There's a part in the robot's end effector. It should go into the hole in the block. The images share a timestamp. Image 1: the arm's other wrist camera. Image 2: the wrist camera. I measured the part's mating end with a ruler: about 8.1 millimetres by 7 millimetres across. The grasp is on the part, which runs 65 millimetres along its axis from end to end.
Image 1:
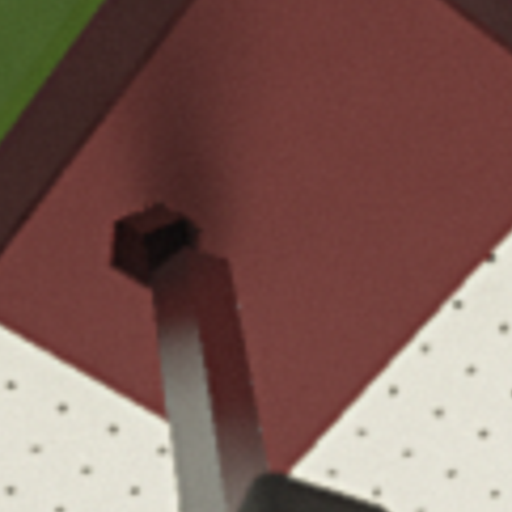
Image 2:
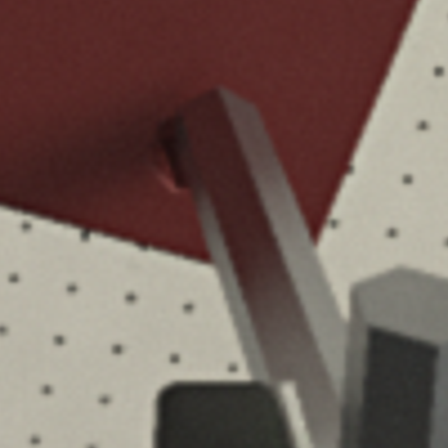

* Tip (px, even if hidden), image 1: (193, 284)
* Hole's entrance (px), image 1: (155, 246)
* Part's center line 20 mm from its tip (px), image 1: (213, 413)
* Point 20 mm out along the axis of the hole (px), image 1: (171, 372)
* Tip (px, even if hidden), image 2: (214, 123)
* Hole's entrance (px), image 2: (192, 151)
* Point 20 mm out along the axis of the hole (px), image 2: (233, 274)
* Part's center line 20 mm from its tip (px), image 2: (259, 244)
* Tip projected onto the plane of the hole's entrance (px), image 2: (211, 113)
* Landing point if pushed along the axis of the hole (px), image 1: (191, 272)
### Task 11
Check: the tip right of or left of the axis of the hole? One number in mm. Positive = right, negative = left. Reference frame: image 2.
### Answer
2.8
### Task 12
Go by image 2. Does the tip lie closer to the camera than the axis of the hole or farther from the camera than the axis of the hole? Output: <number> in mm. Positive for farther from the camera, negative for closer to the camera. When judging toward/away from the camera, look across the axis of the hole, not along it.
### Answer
-3.1
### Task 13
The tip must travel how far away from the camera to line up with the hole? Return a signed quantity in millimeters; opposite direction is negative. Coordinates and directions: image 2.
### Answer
3.1
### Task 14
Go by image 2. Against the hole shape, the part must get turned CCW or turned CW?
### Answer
CW
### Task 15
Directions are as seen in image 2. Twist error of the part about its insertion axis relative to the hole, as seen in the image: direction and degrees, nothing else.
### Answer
counterclockwise 17°
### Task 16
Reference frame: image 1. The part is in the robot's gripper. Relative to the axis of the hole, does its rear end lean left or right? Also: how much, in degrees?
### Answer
0°
